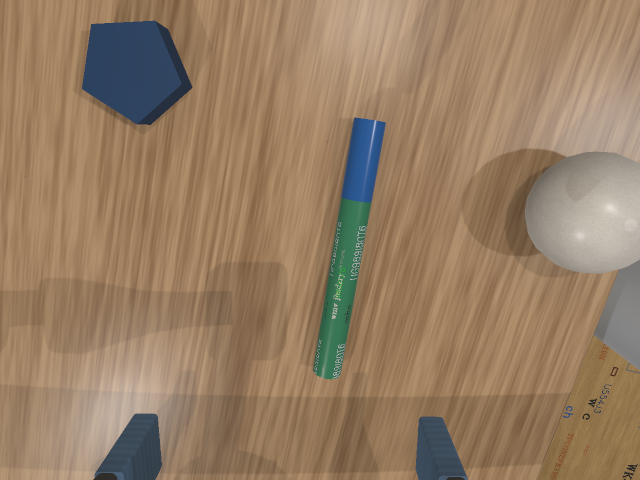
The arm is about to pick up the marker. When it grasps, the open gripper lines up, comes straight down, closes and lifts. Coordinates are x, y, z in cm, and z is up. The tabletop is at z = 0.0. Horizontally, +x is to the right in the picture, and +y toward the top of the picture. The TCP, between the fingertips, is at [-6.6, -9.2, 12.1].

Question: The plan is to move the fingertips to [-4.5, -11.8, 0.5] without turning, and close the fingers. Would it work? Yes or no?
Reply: Yes
